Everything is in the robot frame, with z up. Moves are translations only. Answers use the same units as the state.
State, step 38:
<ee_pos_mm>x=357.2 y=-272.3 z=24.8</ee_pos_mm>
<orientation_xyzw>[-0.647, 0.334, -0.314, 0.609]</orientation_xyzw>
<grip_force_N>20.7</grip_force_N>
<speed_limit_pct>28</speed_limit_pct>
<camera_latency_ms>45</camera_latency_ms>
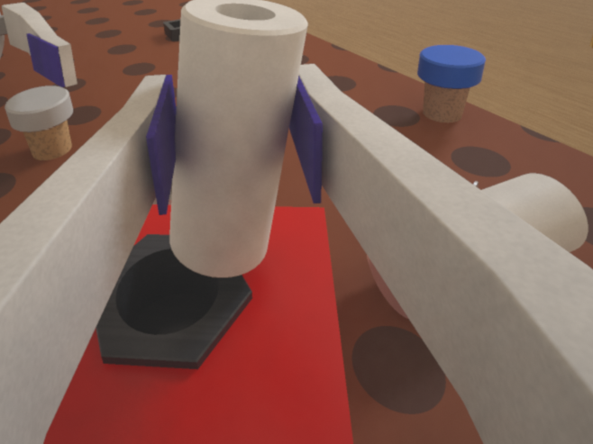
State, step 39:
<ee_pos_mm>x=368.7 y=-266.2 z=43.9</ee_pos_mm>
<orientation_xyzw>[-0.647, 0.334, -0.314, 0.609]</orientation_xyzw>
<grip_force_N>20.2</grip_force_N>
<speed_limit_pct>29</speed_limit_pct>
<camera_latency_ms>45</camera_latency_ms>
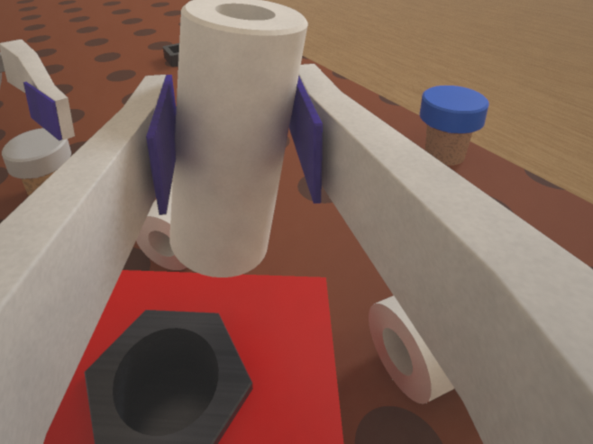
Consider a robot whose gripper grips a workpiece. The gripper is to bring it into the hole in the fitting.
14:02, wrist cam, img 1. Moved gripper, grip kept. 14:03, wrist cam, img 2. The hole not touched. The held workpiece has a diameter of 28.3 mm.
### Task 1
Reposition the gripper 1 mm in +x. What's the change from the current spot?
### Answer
x=1.0 y=0.0 z=0.0
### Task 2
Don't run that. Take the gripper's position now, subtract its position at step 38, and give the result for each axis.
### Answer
x=11.5 y=6.1 z=19.1
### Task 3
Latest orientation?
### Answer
[-0.647, 0.334, -0.314, 0.609]
